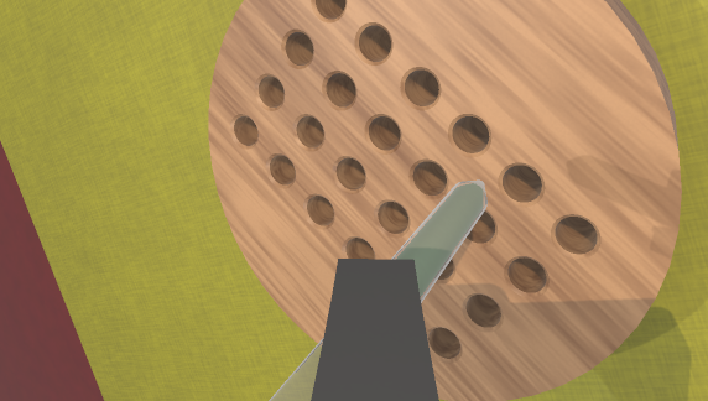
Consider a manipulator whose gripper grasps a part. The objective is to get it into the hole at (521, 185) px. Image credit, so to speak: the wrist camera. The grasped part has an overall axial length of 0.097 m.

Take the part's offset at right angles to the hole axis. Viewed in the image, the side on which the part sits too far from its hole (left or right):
Left
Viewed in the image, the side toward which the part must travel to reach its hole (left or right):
Right
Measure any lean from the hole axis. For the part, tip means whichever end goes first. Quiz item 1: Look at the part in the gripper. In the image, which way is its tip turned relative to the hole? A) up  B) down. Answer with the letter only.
A
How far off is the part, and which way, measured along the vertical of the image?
11.8 mm toward the top
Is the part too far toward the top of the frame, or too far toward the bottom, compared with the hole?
Too far toward the top
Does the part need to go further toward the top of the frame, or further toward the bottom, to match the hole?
Further toward the bottom
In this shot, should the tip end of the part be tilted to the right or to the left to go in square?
It should be tilted to the left.
